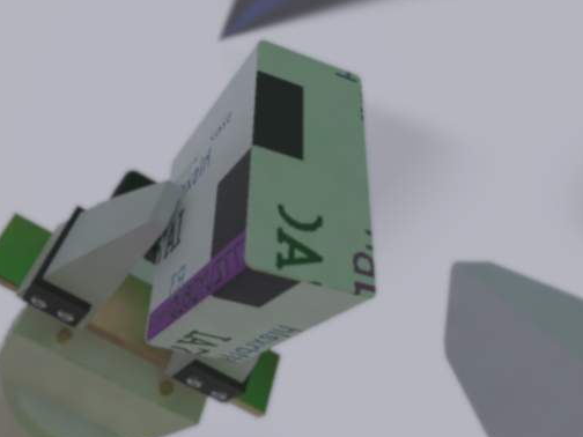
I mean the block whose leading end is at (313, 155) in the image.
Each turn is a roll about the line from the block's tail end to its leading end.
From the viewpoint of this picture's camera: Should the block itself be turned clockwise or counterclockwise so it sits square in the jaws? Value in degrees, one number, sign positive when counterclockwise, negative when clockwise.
-15
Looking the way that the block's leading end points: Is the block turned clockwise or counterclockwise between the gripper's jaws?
clockwise
